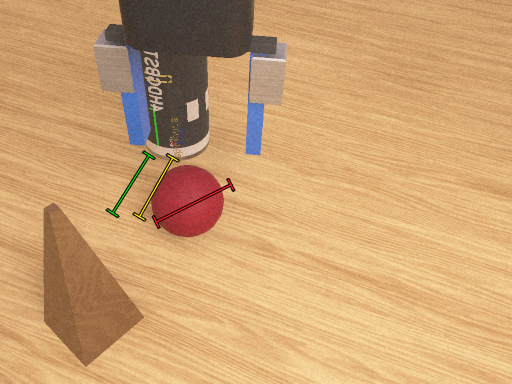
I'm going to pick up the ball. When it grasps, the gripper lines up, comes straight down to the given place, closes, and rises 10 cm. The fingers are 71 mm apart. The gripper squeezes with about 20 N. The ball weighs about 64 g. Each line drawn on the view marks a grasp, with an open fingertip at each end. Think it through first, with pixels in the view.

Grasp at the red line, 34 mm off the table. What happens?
Open fingertips: (156, 221) and (230, 184)
Way in: clear.
The fingers overlap it by 25 mm from their tips.
Width at the pads: 57 mm
Once gripped, the pads press on it about 15° from head-on.
Weight: about 64 g
Center of mass: (187, 201), 9 mm horizontally from the middle of where it's gripped
The pads can hold that.
Answer: It's held firmly, and lifts cleanly.
